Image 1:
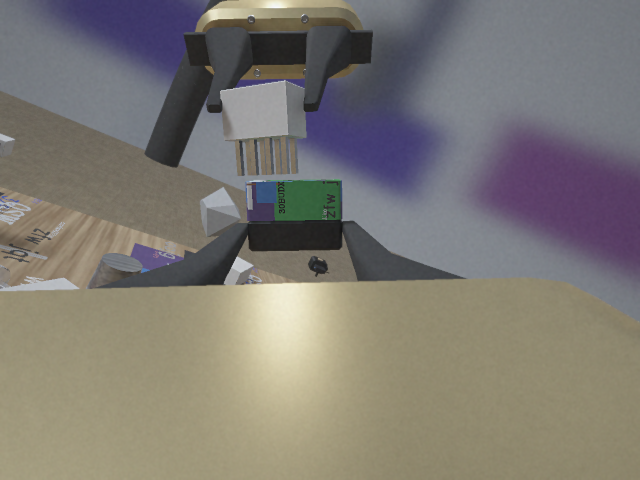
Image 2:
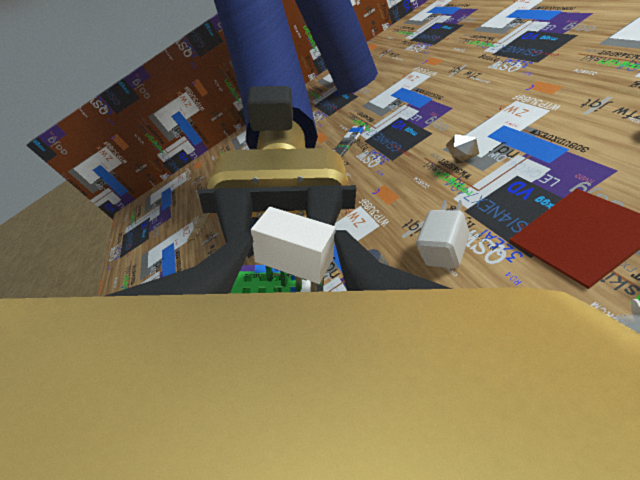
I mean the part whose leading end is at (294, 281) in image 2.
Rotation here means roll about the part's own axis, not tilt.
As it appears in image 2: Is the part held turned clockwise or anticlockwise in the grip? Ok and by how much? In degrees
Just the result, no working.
Clockwise, 25°
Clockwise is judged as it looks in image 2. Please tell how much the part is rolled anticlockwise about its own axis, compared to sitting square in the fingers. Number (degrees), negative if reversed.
-25
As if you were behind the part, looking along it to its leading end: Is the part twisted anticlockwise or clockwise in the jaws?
Clockwise
